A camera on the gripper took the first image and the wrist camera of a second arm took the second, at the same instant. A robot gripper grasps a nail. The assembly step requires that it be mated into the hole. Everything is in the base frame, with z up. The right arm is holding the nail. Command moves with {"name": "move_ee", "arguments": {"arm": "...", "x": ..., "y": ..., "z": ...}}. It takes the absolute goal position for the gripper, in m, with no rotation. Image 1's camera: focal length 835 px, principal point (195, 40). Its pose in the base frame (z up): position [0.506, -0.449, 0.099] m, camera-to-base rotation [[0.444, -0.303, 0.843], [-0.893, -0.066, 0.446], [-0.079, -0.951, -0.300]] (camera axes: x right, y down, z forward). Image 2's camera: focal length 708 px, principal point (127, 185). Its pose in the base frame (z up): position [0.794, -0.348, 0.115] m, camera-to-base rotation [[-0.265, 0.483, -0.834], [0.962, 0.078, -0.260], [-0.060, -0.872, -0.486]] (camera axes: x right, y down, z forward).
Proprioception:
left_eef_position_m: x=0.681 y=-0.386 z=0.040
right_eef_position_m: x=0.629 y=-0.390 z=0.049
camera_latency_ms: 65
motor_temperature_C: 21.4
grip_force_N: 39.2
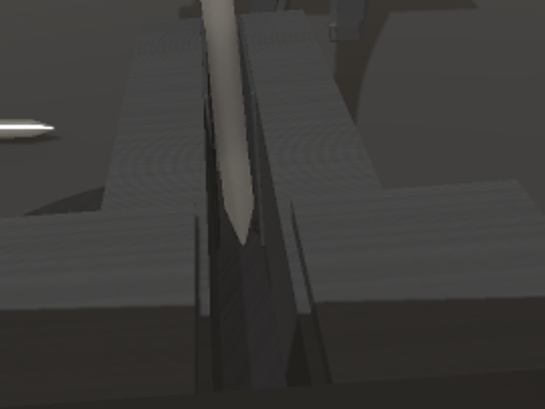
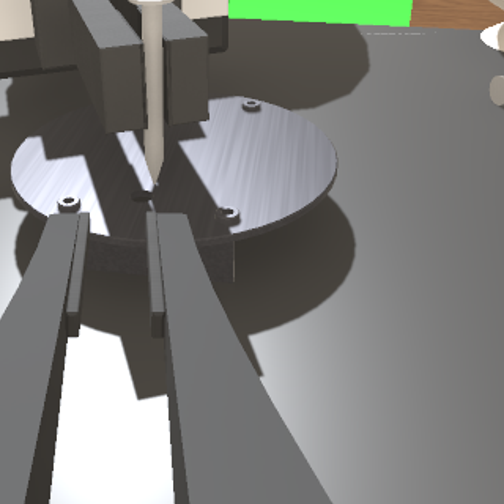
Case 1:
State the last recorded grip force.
39.2 N
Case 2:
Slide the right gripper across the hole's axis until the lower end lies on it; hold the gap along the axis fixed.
{"name": "move_ee", "arguments": {"arm": "right", "x": 0.636, "y": -0.392, "z": 0.049}}
